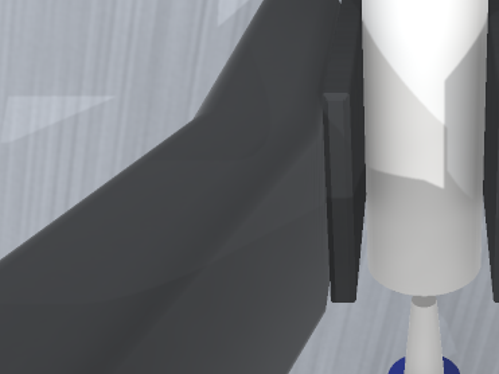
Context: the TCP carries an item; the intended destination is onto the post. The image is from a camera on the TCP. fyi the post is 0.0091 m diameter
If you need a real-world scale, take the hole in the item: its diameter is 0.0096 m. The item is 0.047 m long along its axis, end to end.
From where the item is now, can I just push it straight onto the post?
Yes. It's lined up and straight, so push it straight on.
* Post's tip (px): (424, 299)
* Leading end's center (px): (424, 263)
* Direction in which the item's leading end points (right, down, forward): [0.00, 0.91, 0.40]
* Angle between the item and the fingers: 90.0°
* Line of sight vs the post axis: 53.6°
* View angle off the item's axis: 55.4°
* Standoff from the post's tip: 4.6 mm
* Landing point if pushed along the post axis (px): (424, 299)
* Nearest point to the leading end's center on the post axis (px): (424, 263)
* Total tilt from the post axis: 0.1°
